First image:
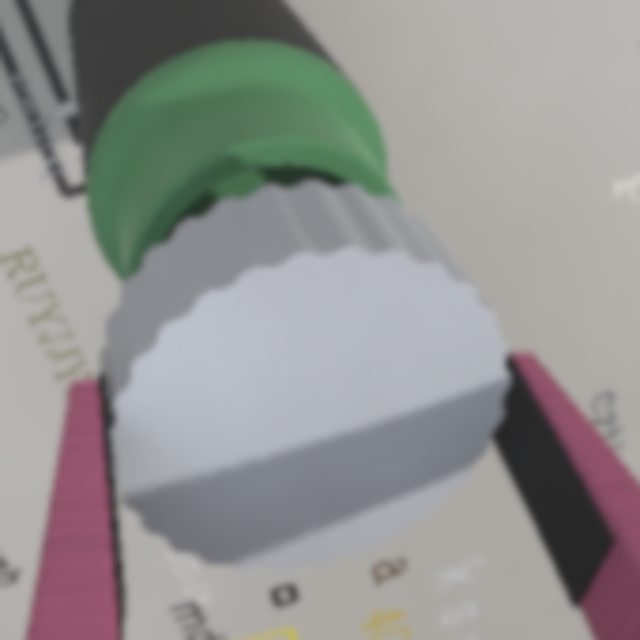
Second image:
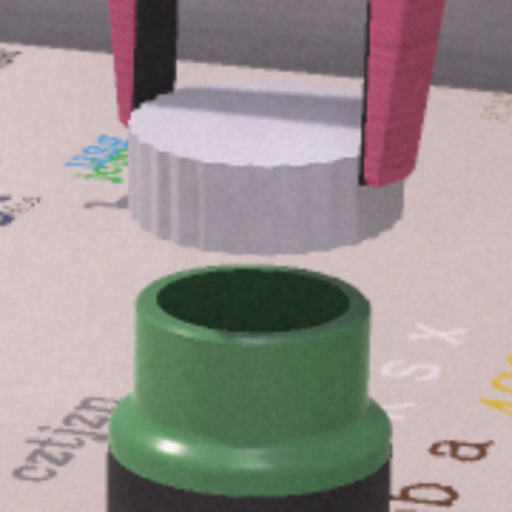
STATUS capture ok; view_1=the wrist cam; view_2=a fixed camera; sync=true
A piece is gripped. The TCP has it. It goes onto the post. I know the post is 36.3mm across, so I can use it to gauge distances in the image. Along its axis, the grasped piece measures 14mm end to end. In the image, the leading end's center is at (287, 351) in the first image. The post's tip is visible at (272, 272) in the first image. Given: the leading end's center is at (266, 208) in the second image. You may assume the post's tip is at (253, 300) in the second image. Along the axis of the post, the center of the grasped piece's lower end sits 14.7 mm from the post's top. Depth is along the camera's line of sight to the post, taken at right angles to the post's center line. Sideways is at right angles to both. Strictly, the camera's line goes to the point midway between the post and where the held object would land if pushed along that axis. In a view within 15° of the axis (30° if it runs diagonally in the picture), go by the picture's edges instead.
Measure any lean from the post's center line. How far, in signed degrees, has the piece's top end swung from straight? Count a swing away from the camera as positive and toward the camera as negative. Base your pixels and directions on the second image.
-2°
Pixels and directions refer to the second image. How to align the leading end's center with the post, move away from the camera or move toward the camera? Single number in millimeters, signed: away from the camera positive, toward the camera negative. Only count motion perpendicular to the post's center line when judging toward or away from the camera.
0.0
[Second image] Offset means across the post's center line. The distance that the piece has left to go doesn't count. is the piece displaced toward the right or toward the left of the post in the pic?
toward the right
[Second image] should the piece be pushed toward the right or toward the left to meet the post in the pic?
toward the left
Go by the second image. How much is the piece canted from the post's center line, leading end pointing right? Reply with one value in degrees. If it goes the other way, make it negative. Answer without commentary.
1
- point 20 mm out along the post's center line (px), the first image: (311, 373)
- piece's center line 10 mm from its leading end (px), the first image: (308, 407)
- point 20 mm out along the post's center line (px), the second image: (256, 174)
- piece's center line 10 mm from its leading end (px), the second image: (266, 145)
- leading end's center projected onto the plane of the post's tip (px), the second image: (264, 300)
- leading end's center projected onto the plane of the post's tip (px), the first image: (261, 279)
